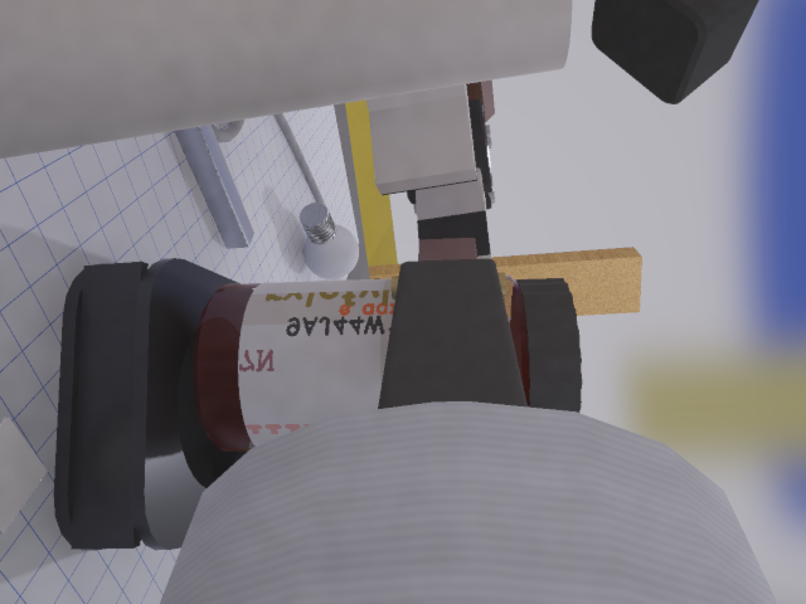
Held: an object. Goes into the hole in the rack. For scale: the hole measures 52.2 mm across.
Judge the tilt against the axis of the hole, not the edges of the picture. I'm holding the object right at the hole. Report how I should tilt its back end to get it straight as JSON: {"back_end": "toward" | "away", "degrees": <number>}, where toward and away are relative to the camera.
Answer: {"back_end": "toward", "degrees": 4}
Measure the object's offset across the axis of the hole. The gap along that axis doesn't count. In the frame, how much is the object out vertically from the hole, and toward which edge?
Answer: 10.2 mm, toward the top edge
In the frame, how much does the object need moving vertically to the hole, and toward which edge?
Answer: 10.2 mm, toward the bottom edge
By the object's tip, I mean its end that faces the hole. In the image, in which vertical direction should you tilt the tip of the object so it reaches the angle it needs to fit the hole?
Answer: Down
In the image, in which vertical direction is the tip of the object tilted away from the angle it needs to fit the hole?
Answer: Up
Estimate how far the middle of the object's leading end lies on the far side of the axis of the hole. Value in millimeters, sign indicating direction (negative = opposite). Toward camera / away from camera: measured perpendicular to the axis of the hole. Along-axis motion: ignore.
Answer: -14.8
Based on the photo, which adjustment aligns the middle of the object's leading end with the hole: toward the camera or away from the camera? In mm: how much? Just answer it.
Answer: Away, 14.8 mm
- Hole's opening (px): (221,401)
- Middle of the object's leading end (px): (225,366)
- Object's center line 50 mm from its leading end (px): (401,362)
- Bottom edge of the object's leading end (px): (223,443)
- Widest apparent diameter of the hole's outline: 173 px
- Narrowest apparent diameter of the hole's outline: 77 px
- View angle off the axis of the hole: 65°
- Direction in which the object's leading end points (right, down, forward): [-1.00, 0.03, 0.08]
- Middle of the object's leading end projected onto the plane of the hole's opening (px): (197,367)
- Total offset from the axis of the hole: 18.0 mm
